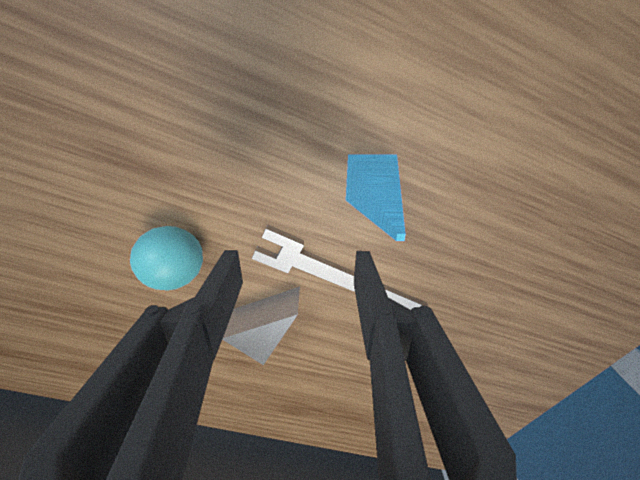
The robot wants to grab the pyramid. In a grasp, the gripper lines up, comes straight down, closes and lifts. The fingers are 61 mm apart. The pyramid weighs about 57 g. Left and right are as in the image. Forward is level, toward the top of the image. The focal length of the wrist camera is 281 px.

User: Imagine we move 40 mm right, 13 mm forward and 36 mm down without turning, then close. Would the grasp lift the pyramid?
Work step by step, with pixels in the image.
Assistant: Open fingertips: [315, 215] and [412, 216]
Their height above the table: 76 mm
Way in: clear.
The fingers overlap it by 26 mm from their tips.
Width at the pads: 15 mm
Once gripped, the pads press on it about 10° from head-on.
Weight: about 57 g
Center of mass: [376, 190], 0 mm horizontally from the middle of where it's gripped
The pads can hold that.
Answer: Yes
